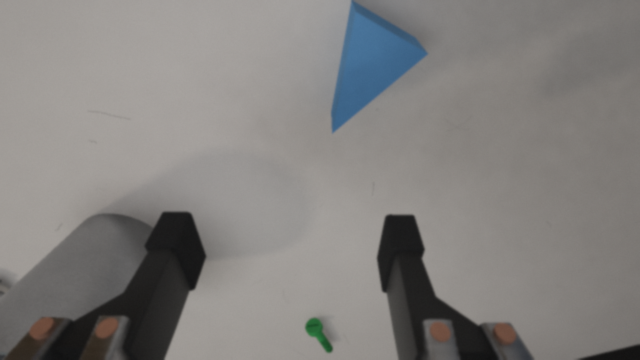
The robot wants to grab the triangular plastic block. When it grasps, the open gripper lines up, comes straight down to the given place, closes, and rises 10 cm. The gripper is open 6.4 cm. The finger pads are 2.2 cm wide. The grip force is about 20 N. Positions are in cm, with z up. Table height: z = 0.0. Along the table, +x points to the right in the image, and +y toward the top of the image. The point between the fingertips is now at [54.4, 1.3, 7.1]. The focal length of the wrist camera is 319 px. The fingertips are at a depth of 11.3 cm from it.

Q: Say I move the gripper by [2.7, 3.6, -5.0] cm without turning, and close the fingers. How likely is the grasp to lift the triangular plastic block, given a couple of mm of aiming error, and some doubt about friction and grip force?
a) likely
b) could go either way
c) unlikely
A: b

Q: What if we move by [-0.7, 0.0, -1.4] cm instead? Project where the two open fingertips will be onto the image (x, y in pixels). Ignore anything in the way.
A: [193, 207] and [358, 209]

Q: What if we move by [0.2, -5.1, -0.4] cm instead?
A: [232, 302] and [369, 303]
